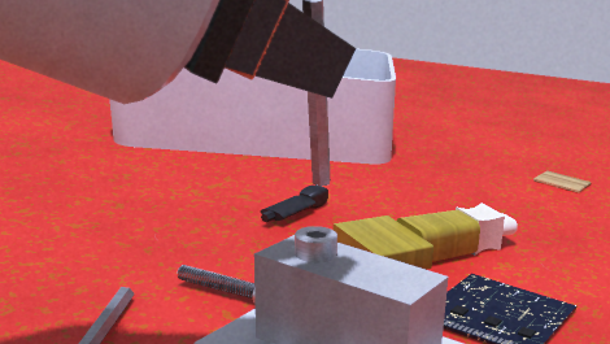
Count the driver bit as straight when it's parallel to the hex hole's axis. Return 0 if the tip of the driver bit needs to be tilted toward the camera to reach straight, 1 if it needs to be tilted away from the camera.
0
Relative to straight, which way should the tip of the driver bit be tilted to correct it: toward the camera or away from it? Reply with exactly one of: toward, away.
toward
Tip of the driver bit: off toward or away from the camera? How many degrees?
Away, 8°
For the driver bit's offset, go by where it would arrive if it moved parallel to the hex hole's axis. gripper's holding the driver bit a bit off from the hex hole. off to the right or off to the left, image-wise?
to the right
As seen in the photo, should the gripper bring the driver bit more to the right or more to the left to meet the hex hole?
It should bring it more to the left.
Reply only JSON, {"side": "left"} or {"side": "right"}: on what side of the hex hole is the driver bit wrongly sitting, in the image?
{"side": "right"}
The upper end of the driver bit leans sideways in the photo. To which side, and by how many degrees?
Left, 3°
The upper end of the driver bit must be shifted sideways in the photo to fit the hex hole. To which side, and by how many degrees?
Right, 3°
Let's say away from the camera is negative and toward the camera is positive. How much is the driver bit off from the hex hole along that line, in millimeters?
-1.9 mm
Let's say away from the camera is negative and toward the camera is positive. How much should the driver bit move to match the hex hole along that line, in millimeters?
+1.9 mm
